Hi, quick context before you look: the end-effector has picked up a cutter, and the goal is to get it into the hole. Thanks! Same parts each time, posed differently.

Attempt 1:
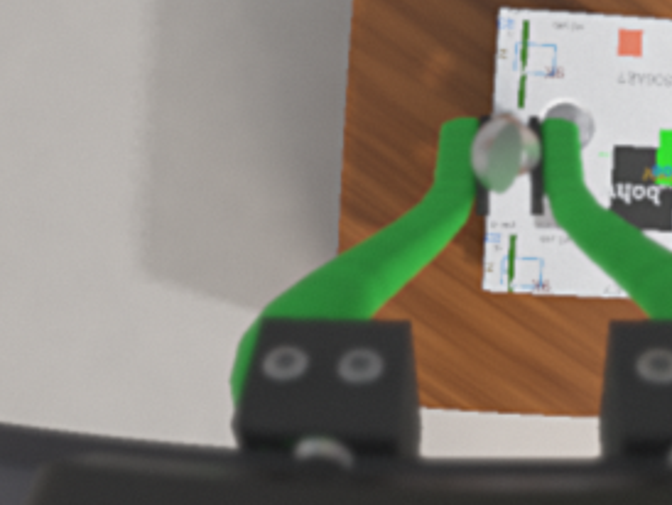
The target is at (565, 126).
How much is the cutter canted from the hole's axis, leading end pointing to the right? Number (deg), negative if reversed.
-0.1
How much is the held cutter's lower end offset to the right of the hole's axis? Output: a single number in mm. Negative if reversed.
-15
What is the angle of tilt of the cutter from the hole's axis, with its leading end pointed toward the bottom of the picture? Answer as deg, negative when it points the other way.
-2.1
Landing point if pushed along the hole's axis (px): (507, 126)

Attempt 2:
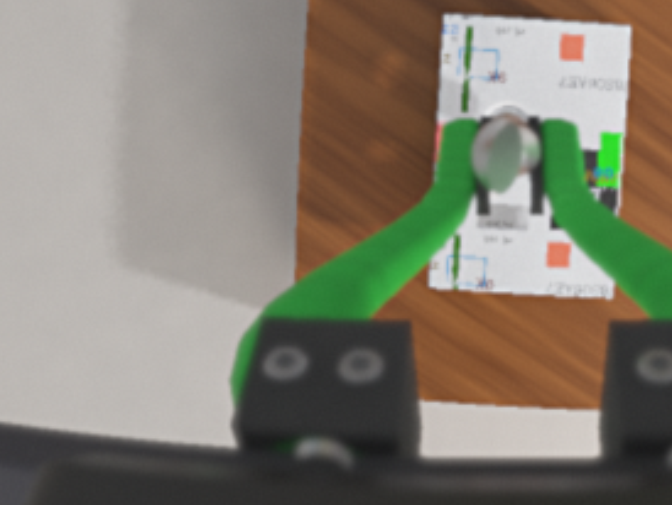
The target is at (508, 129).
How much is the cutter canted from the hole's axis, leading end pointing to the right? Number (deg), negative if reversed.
-0.1
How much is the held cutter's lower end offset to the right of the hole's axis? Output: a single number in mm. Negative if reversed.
0
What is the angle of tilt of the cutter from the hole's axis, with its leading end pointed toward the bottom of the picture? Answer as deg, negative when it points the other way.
-0.1
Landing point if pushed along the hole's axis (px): (507, 125)

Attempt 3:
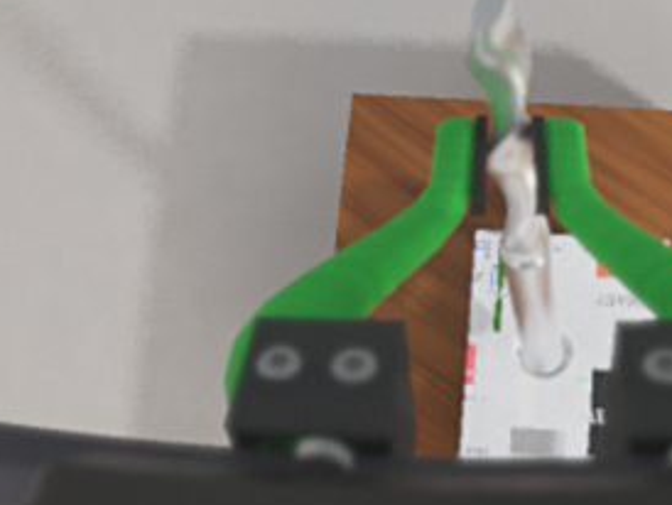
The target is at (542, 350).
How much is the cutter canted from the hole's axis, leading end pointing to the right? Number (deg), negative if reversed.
3.3
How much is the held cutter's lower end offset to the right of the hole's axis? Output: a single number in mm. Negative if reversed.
0
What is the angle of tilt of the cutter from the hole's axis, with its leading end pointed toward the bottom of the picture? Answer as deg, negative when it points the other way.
24.7
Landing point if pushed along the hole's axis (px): (542, 357)

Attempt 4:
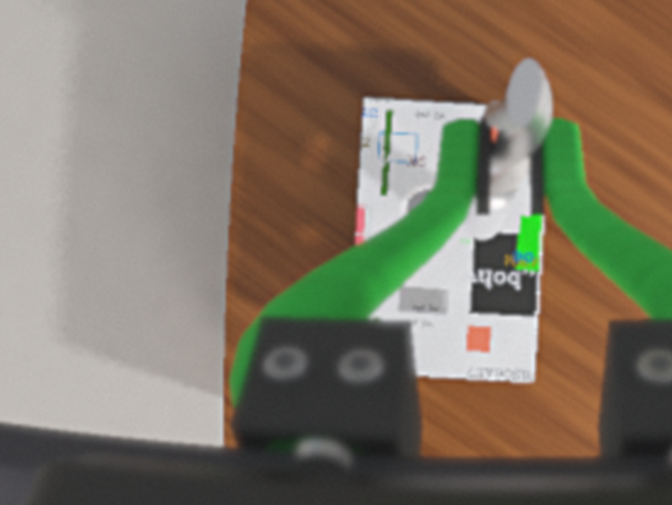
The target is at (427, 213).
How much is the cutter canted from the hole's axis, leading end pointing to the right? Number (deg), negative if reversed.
-3.2
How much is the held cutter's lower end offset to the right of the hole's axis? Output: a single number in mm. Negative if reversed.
15
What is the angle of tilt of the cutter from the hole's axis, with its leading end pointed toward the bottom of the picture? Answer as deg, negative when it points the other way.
11.3
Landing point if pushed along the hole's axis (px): (481, 218)

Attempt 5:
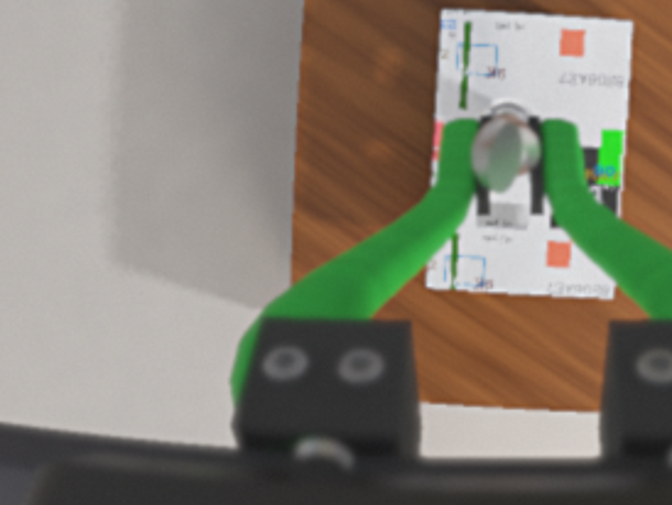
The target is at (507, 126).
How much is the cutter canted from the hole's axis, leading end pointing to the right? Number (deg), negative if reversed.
0.0
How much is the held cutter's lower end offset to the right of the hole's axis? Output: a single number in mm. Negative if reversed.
0
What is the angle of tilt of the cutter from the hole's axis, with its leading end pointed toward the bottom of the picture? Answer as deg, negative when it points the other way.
0.0
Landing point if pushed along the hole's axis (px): (507, 126)

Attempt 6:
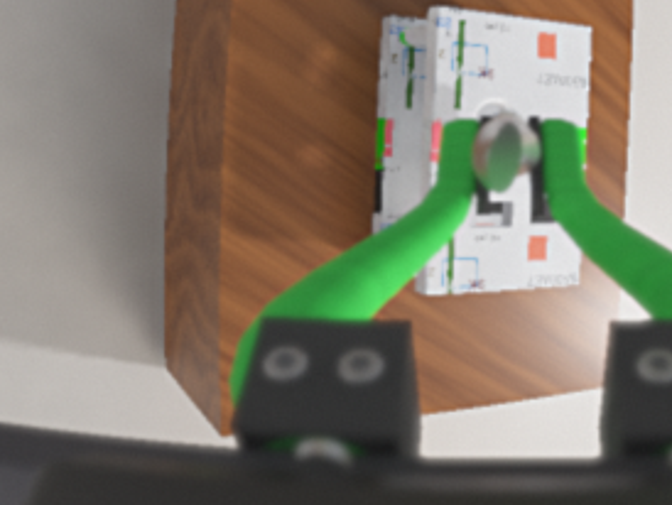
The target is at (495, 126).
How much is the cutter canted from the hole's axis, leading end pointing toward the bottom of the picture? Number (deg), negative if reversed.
-2.1
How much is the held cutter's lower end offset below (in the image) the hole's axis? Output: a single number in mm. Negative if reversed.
0
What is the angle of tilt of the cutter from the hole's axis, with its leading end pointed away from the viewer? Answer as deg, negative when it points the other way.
33.8
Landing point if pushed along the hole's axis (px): (490, 126)

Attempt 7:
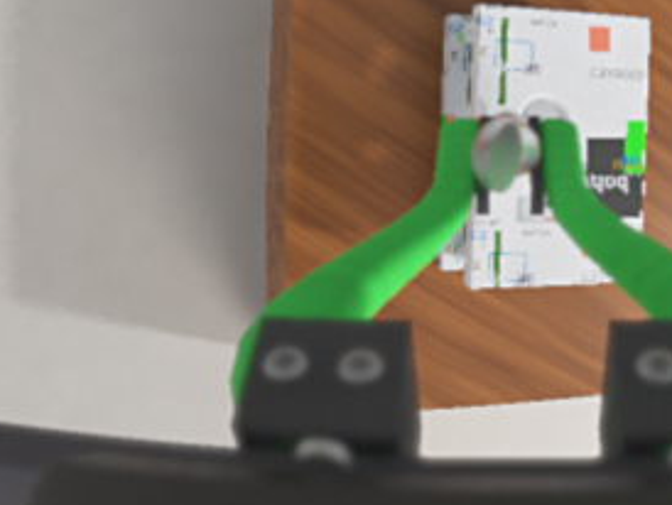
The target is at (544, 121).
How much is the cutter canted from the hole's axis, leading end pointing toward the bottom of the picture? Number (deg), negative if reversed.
-1.9
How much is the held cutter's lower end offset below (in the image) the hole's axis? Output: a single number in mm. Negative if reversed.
2
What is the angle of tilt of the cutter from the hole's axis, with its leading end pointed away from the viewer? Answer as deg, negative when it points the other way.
19.8
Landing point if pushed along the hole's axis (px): (501, 126)

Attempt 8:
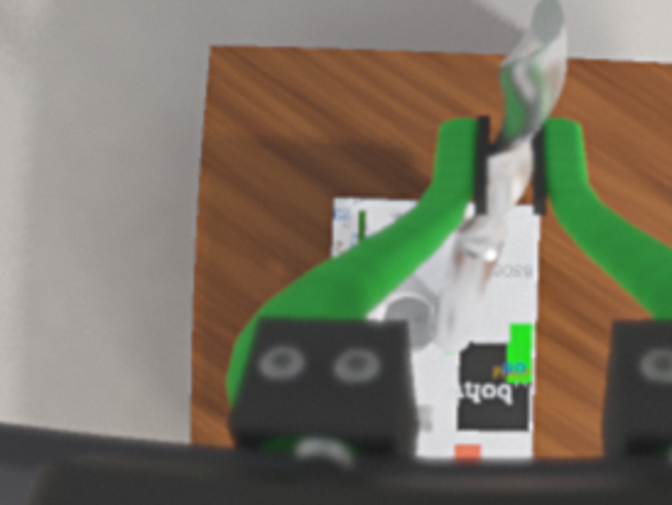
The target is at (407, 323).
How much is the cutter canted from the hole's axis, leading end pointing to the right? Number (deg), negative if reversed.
-7.6
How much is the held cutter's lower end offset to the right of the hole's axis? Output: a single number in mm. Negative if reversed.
10
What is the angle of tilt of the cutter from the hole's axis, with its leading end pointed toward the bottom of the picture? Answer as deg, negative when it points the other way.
27.6
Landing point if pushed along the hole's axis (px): (449, 334)
